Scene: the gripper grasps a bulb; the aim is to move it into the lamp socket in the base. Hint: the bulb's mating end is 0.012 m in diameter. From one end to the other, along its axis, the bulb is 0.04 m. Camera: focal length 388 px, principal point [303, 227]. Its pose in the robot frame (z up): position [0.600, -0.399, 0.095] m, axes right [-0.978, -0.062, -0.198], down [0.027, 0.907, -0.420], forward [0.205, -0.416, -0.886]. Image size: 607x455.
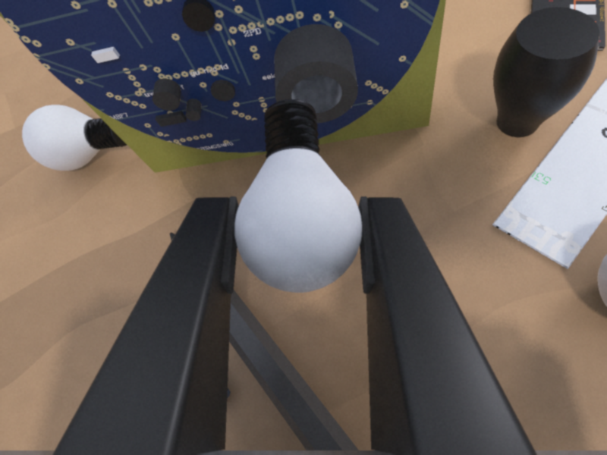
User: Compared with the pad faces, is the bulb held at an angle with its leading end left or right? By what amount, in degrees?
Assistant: Left, 4 deg
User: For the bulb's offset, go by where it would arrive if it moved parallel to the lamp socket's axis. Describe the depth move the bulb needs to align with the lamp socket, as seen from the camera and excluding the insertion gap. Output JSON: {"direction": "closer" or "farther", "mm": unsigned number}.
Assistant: {"direction": "farther", "mm": 8}
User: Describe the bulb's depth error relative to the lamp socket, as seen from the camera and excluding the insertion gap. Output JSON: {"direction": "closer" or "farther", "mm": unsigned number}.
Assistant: {"direction": "closer", "mm": 8}
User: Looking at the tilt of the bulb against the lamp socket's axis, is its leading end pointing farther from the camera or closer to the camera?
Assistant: Closer
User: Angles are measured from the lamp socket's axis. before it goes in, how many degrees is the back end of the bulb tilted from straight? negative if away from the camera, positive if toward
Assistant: -9°
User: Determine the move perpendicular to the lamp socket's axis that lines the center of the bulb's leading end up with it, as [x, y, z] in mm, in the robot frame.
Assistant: [-5.5, -0.7, -8.5]
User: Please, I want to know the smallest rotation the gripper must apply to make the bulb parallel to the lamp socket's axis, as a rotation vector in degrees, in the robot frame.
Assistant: [9, 1, 1]
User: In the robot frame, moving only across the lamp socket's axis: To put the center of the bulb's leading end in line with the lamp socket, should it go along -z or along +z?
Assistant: -z
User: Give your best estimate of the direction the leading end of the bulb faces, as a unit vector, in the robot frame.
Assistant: [0.10, -0.98, 0.16]
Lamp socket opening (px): [316, 95]
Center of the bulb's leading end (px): [289, 113]
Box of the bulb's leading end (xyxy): [264, 98, 315, 127]
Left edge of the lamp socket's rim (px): [291, 97]
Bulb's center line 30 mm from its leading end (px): [299, 242]
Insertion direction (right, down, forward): [-0.06, -0.90, 0.44]
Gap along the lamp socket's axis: 12 mm
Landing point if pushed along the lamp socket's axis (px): [287, 74]
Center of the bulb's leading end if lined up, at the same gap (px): [320, 133]
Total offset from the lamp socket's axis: 10 mm
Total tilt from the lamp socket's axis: 9 deg
